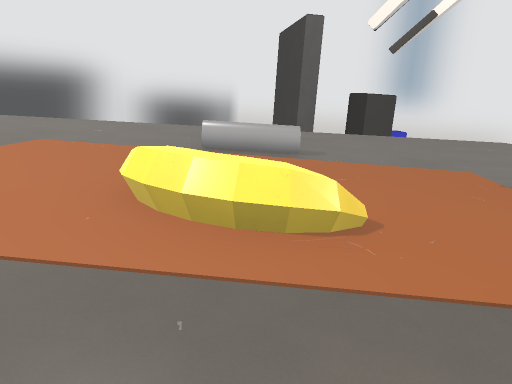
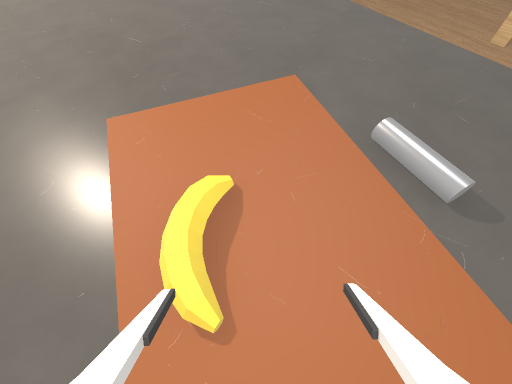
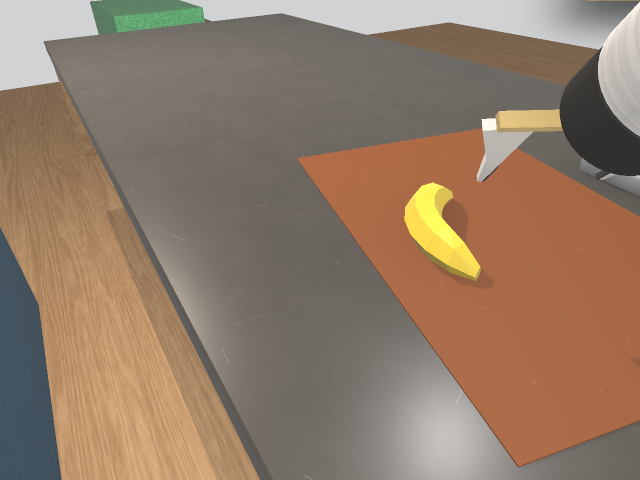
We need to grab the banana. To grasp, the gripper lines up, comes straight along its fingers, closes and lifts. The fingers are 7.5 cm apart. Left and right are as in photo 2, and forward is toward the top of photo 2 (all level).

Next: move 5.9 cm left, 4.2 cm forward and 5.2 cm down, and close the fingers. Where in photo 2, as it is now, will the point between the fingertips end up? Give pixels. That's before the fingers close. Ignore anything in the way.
(177, 247)

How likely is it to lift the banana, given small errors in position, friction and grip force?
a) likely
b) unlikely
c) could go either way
b

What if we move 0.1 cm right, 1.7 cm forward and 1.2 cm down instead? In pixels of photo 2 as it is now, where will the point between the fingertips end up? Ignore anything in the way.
(261, 260)

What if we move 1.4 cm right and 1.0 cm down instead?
(288, 295)

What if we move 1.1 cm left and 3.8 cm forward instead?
(238, 215)
